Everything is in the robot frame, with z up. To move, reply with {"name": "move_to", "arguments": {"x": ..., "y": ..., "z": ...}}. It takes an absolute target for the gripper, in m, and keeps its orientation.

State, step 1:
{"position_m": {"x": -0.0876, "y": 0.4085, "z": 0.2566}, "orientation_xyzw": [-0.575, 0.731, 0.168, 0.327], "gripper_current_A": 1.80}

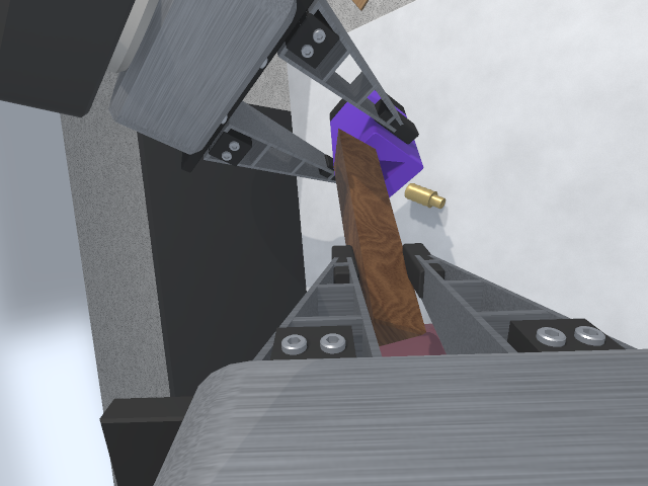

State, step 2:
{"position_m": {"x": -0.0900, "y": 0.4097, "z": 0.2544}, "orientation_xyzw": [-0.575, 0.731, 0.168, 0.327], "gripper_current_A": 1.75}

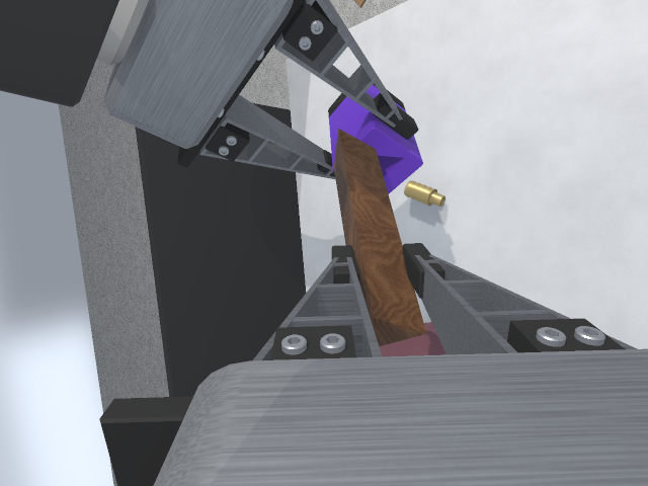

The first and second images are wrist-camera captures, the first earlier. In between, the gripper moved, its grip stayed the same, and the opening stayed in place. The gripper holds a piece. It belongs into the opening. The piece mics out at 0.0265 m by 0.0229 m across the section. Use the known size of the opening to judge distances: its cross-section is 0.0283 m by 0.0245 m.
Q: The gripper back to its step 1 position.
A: {"name": "move_to", "arguments": {"x": -0.0876, "y": 0.4085, "z": 0.2566}}
